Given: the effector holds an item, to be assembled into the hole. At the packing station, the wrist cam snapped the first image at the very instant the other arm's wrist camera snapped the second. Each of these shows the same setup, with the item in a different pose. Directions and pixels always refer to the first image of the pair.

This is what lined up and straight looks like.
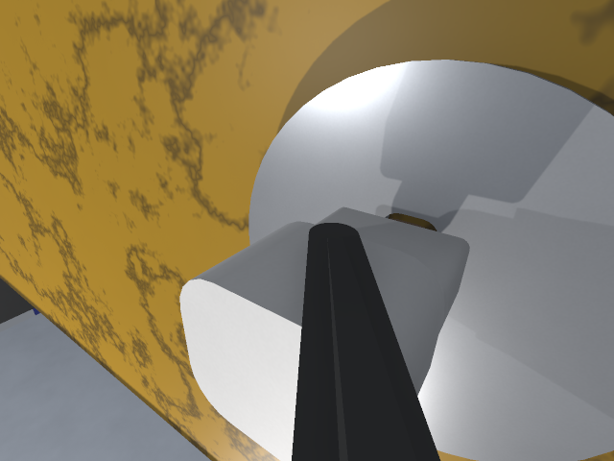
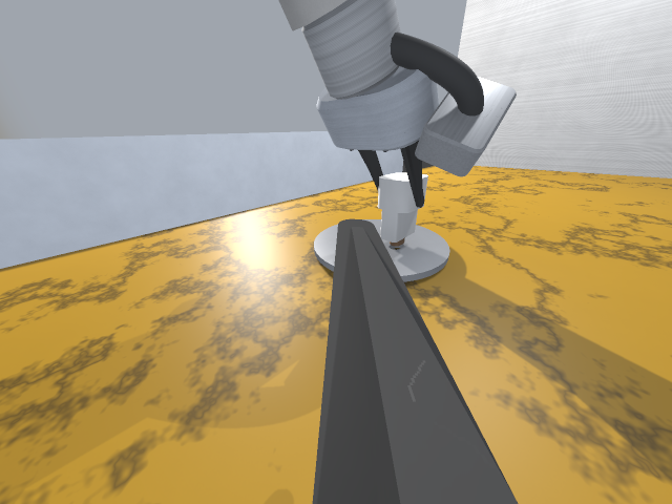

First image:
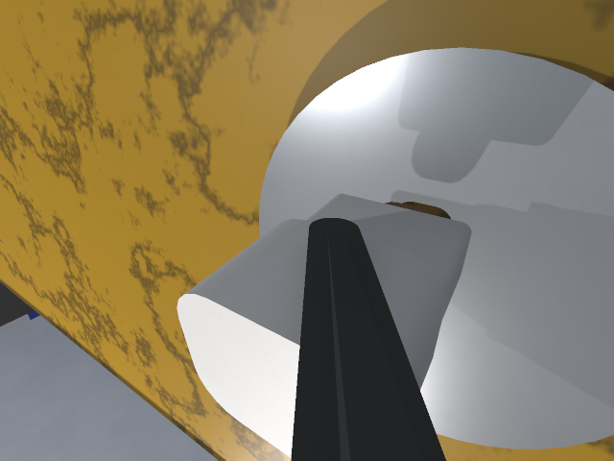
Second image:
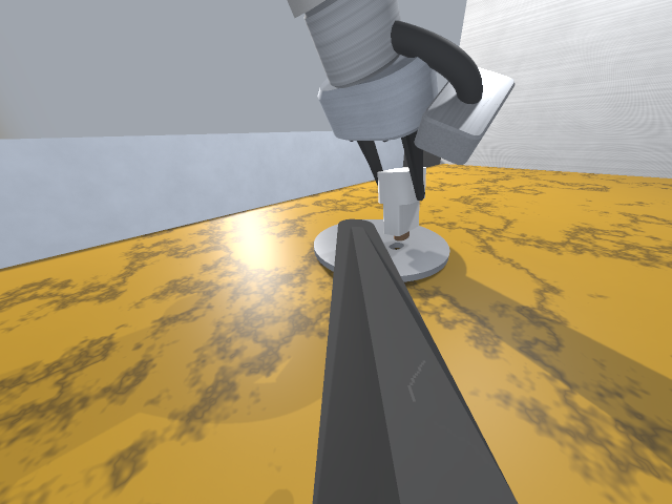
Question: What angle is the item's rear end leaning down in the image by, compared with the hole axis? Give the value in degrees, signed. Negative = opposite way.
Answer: 6
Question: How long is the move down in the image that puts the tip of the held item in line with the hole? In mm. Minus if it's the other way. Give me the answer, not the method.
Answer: 3.3
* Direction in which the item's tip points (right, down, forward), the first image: [0.54, -0.46, 0.70]
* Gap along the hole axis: 9.8 mm
